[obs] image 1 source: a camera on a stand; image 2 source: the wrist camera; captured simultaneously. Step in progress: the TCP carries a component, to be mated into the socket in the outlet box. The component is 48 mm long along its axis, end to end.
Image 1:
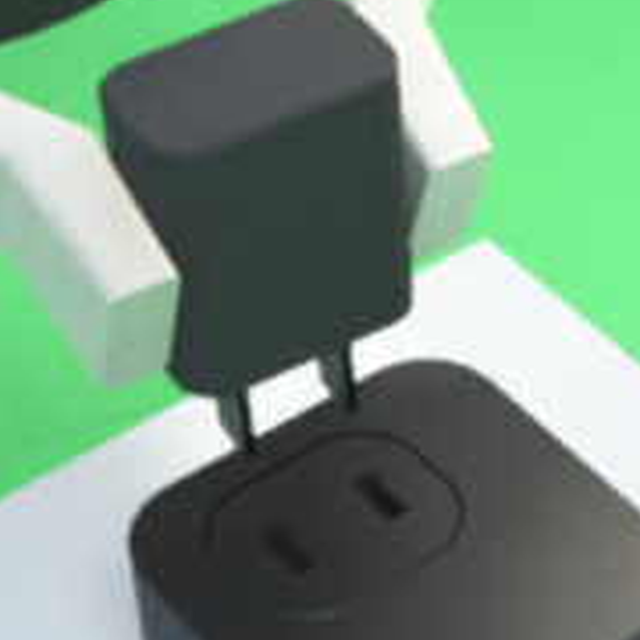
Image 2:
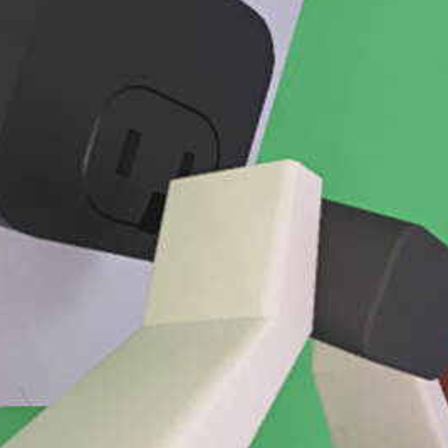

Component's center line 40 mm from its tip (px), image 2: (381, 293)
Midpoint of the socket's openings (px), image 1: (334, 522)
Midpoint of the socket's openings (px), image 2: (157, 163)
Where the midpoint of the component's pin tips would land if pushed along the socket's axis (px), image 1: (293, 472)

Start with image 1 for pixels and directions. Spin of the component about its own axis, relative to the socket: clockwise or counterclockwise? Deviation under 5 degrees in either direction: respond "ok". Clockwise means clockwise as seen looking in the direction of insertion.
Clockwise

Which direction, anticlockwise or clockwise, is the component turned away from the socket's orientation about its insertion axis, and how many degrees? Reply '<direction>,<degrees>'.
clockwise,7
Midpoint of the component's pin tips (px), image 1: (289, 419)

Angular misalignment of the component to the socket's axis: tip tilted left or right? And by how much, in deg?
Right, 1 degree

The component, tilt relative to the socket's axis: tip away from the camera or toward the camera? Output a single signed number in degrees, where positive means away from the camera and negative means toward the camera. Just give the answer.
-2

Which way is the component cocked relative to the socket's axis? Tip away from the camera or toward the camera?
Toward

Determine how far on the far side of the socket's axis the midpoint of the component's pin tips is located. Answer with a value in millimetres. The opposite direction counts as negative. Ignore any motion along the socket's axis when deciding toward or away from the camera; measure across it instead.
8.0

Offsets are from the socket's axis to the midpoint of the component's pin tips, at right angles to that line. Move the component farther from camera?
No
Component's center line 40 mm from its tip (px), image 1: (255, 131)
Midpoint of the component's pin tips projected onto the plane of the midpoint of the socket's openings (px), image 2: (138, 213)
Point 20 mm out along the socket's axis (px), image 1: (325, 394)
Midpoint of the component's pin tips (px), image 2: (174, 224)

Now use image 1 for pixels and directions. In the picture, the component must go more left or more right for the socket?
More right

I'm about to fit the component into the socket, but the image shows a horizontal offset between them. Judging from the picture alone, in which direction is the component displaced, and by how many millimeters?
Left, 4.1 mm.
